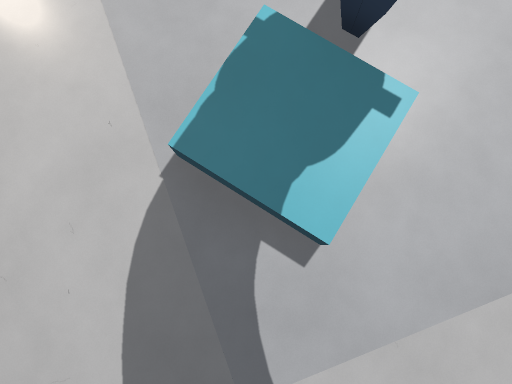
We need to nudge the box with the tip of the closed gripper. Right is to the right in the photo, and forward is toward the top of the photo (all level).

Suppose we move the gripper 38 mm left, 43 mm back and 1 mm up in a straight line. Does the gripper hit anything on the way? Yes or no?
Yes
